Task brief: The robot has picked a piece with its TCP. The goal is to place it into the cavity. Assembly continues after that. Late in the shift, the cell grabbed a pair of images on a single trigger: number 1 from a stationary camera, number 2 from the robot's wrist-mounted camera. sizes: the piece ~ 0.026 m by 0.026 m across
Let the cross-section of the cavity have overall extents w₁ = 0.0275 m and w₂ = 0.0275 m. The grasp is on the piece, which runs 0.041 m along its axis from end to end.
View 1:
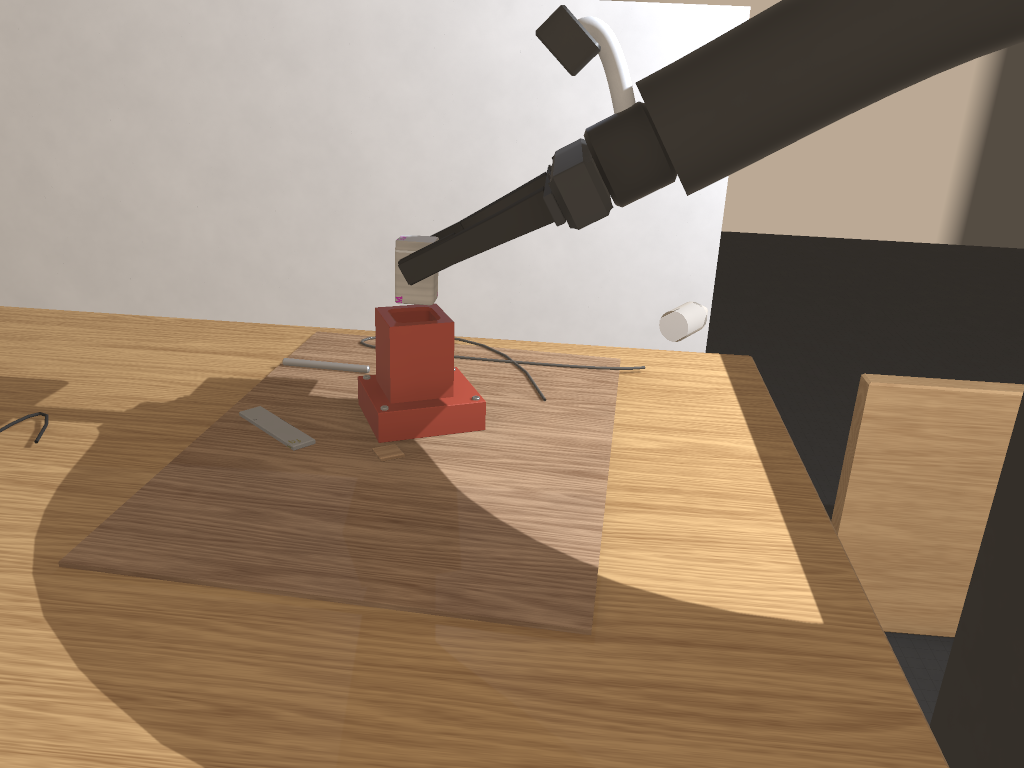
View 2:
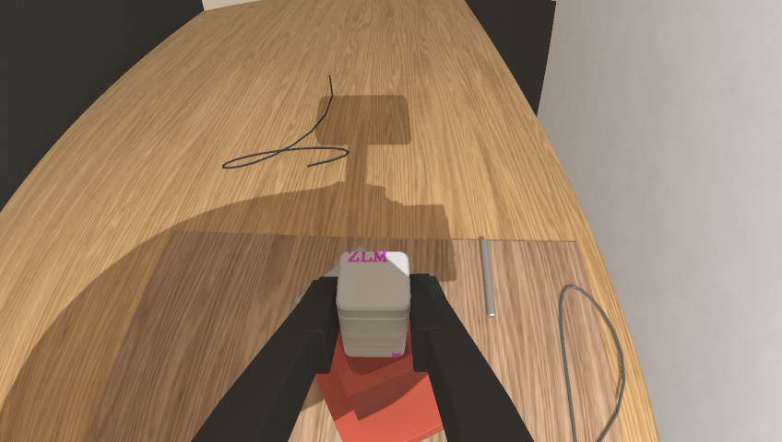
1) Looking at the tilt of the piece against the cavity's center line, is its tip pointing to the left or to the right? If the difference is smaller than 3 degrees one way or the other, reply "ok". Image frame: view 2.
Left

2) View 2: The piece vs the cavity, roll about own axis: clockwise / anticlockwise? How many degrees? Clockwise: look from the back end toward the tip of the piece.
Clockwise, 24 degrees

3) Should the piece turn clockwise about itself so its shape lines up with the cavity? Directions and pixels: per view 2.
No

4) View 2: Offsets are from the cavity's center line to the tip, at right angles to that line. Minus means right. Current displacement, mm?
-1.2 mm

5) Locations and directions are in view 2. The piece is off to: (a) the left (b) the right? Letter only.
b

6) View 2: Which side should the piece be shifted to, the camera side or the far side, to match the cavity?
The far side, 1.7 mm.

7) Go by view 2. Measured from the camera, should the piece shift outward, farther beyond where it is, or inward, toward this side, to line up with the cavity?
Outward

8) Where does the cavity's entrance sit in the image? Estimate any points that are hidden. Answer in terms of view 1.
(414, 314)

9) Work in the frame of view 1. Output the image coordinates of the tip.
(416, 300)

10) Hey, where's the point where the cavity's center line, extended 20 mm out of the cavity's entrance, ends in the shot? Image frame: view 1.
(413, 285)

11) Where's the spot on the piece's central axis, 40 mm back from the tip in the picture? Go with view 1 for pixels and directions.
(417, 240)

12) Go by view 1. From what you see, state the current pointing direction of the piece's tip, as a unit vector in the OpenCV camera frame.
[-0.05, 0.95, 0.32]

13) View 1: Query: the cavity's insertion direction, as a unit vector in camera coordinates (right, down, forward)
[-0.04, 0.92, 0.38]

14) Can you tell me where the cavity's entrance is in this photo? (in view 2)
(373, 338)

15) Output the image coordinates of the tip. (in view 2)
(374, 331)

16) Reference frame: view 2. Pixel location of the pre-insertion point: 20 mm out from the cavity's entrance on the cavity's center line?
(369, 317)

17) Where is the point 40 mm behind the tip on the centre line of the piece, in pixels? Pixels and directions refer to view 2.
(373, 280)

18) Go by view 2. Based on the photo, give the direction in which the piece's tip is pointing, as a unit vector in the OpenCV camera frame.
[-0.03, 0.69, 0.72]

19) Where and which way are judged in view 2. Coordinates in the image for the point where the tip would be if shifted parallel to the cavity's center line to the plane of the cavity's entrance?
(376, 340)

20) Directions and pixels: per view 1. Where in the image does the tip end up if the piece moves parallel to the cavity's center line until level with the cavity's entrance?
(416, 314)
